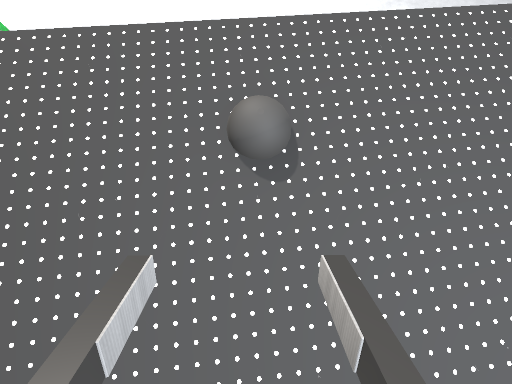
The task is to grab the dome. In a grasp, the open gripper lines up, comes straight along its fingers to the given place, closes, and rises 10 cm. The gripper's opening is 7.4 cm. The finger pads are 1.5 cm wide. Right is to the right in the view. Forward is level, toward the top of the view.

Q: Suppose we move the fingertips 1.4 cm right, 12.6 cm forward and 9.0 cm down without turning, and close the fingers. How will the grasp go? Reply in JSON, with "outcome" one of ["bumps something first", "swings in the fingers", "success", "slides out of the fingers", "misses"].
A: {"outcome": "slides out of the fingers"}

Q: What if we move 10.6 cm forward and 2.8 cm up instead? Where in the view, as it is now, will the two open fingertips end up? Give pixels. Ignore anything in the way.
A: (157, 23) and (321, 28)

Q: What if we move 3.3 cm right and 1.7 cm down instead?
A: (232, 266) and (372, 266)

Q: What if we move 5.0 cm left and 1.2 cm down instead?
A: (60, 267) and (213, 267)

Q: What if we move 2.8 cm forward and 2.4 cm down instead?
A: (175, 215) and (304, 215)

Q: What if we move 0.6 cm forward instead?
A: (156, 255) and (318, 255)

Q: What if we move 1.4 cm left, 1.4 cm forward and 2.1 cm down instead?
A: (146, 238) and (282, 238)

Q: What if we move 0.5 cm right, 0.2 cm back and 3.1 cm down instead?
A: (182, 269) and (312, 268)

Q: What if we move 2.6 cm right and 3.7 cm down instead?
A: (221, 265) and (343, 265)
